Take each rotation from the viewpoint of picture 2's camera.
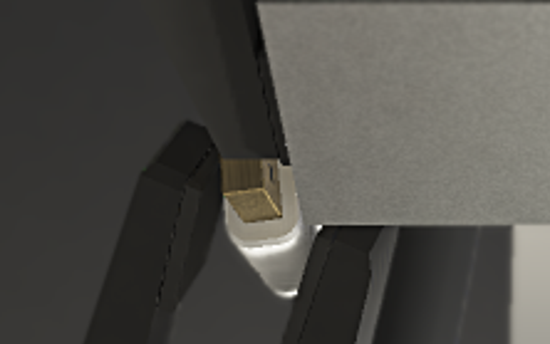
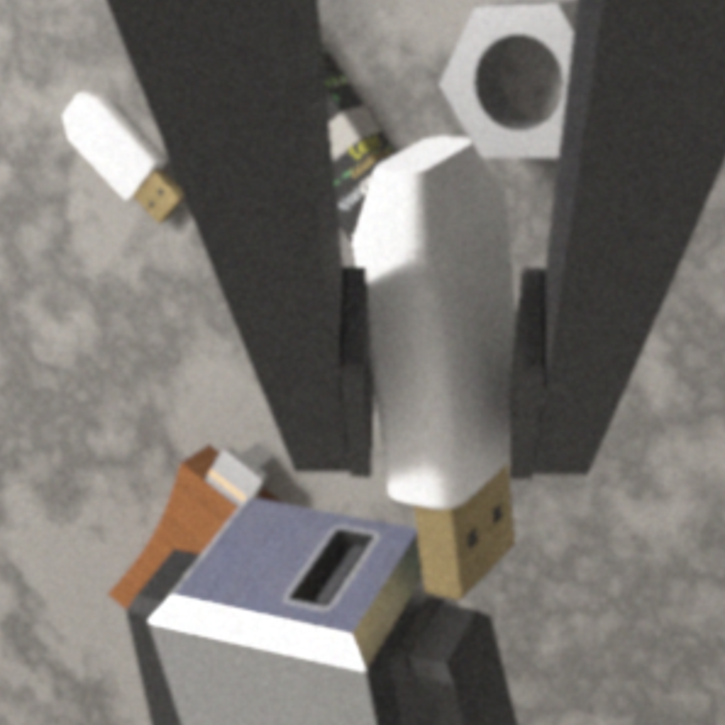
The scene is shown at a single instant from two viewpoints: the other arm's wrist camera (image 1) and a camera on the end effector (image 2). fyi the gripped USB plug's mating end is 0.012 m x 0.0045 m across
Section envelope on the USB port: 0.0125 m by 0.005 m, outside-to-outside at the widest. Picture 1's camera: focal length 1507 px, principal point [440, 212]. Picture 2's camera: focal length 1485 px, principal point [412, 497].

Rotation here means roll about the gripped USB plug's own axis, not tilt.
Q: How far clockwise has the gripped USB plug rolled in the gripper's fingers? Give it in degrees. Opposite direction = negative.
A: +31

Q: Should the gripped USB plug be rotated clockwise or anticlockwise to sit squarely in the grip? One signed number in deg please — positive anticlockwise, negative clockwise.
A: +31
